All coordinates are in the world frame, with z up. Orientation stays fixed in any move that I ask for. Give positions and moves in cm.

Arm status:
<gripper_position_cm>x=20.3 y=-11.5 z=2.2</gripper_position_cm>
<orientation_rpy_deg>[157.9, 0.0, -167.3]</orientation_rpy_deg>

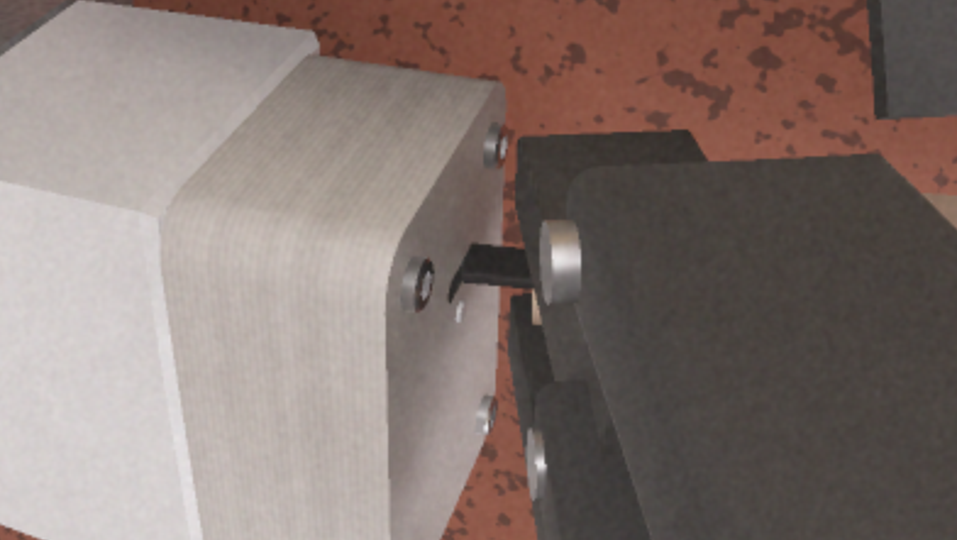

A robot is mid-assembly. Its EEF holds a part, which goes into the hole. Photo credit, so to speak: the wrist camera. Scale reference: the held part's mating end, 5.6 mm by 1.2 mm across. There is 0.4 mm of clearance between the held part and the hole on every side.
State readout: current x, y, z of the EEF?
x=20.3 y=-11.5 z=2.2

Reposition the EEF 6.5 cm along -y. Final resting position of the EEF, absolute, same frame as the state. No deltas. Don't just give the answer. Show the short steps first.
Now at x=20.3 y=-11.5 z=2.2
Move by x=0.0 y=-6.5 z=0.0
x: 20.3 + 0.0 = 20.3
y: -11.5 - 6.5 = -18.0
z: 2.2 + 0.0 = 2.2
Answer: x=20.3 y=-18.0 z=2.2

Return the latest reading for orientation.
[157.9, 0.0, -167.3]
